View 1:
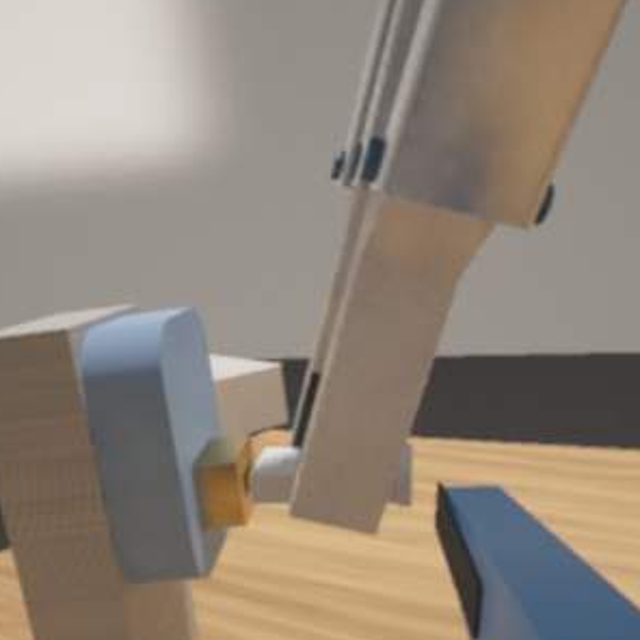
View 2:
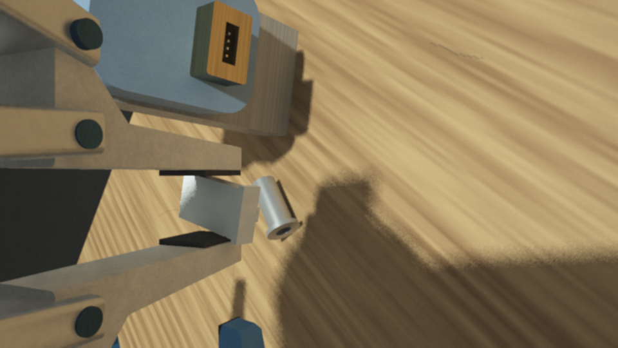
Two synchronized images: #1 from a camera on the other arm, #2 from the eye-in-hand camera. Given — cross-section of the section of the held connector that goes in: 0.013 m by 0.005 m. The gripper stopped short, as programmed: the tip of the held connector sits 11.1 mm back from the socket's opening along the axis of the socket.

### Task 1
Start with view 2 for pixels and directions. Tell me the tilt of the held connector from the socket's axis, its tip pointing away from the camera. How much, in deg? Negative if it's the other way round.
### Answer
-2.9
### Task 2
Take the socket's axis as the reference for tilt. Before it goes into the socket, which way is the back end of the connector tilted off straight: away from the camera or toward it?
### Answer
The back end is tilted 2.9° away from the camera.
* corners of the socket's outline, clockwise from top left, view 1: [250, 458], [253, 479], [246, 498], [242, 475]
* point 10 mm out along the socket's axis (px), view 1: [289, 473]
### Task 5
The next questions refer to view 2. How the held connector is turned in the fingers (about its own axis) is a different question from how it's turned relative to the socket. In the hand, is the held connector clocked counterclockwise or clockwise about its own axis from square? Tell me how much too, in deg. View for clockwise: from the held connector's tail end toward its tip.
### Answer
1.8 deg clockwise
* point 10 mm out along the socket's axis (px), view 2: [249, 39]
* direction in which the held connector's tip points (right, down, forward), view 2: [-0.76, -0.17, 0.62]
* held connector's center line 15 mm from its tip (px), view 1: [346, 474]
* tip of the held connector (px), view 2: [188, 194]
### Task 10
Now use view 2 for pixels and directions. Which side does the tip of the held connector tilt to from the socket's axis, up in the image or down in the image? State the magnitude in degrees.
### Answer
6.0 deg up
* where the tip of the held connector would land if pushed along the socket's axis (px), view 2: [169, 190]
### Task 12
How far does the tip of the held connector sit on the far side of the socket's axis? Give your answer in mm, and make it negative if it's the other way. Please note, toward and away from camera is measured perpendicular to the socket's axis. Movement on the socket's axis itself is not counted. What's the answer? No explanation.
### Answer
-26.7
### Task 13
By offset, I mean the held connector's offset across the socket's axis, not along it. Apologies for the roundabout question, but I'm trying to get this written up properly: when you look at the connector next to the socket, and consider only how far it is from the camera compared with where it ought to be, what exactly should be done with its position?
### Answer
Move it farther from the camera
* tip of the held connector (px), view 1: [257, 474]
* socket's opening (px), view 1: [248, 477]
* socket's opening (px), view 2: [230, 44]
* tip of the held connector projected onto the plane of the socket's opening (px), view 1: [193, 481]
